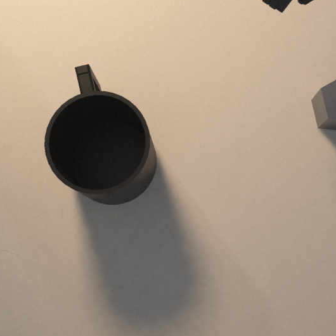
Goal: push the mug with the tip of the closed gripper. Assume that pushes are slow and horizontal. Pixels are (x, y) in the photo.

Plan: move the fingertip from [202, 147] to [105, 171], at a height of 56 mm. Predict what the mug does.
It slides, and turns clockwise by about 35° (seen from above).
